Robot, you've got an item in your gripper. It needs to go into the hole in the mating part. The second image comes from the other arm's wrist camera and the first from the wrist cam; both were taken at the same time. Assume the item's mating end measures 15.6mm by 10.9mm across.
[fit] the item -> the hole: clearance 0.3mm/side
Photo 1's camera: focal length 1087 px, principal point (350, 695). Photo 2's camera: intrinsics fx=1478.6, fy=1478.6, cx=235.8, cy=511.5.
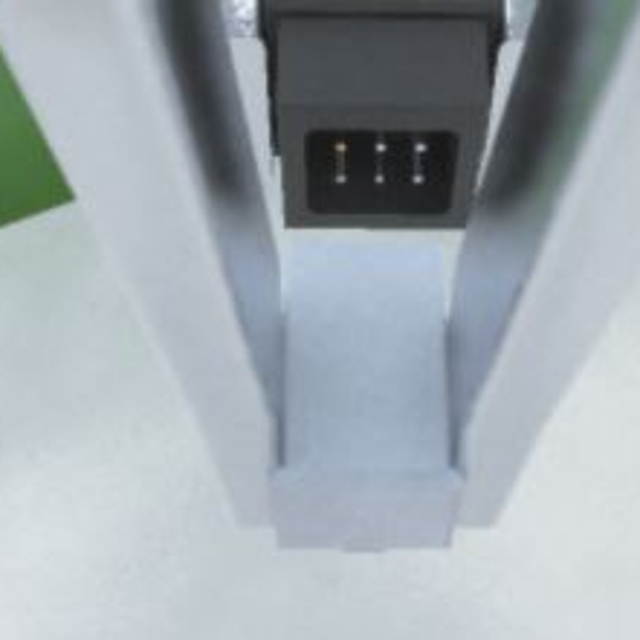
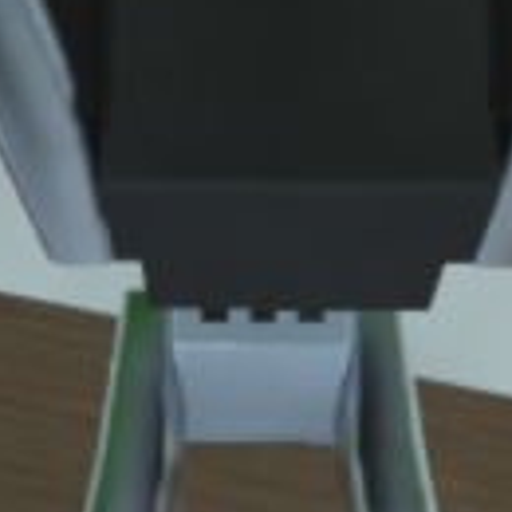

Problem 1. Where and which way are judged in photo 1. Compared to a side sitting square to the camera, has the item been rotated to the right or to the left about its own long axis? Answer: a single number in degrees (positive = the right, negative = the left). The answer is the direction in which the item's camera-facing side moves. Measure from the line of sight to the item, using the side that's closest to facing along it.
2

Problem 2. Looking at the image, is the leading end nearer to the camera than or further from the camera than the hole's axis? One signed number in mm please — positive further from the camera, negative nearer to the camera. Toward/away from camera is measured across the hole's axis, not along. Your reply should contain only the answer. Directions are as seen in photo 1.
-0.6

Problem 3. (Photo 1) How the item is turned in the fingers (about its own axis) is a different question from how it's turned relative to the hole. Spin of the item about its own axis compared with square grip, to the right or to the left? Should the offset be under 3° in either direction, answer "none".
none

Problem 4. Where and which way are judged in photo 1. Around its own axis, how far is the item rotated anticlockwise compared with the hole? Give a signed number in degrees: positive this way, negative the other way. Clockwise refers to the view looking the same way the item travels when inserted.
0
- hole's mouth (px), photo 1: (380, 174)
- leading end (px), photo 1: (363, 278)
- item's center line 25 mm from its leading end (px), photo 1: (365, 491)
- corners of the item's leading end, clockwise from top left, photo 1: (285, 238), (444, 239), (435, 314), (289, 313)
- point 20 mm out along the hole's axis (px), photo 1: (382, 327)
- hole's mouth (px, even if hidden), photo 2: (289, 211)
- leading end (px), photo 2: (262, 288)
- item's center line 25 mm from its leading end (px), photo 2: (260, 380)
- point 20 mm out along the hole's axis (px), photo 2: (282, 306)
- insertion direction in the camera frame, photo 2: [-0.01, -0.24, -0.97]
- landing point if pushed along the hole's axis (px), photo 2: (264, 217)
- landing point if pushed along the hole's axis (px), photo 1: (362, 170)

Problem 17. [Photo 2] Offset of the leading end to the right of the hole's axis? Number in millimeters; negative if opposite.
-1.9

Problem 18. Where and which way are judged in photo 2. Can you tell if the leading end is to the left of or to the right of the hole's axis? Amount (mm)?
left, 1.9 mm
